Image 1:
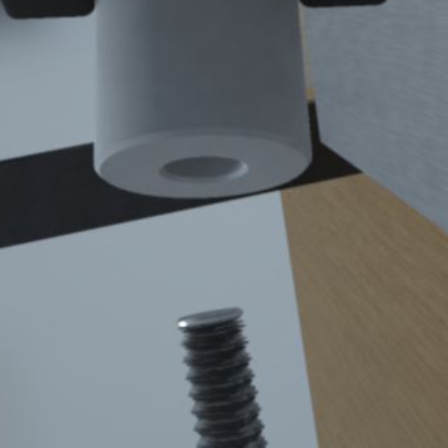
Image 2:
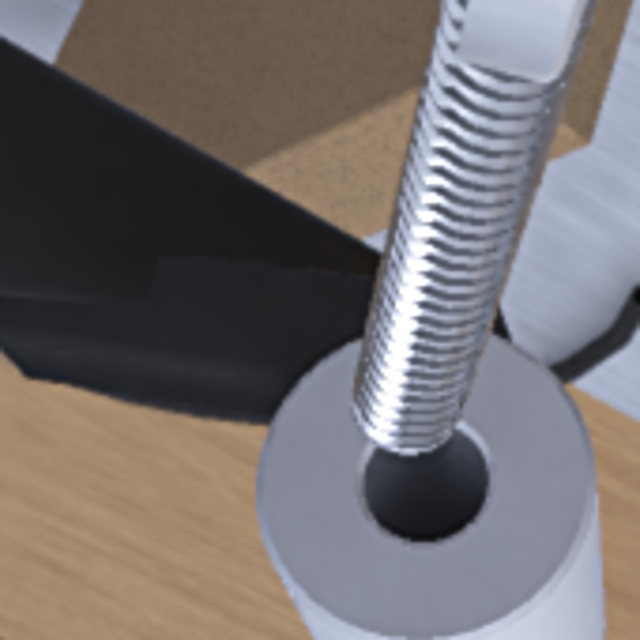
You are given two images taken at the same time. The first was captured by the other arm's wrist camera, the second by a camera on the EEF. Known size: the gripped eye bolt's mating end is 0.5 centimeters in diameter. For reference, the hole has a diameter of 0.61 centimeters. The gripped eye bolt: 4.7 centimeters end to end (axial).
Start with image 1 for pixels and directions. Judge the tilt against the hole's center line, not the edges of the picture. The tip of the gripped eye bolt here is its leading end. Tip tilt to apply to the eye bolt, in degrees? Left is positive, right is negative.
-8°
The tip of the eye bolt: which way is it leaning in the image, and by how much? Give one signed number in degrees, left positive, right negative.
8°
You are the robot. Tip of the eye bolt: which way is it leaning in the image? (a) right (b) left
b
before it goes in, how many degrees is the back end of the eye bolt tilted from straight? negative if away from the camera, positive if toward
-11°
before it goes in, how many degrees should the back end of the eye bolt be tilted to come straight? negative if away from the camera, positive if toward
+11°
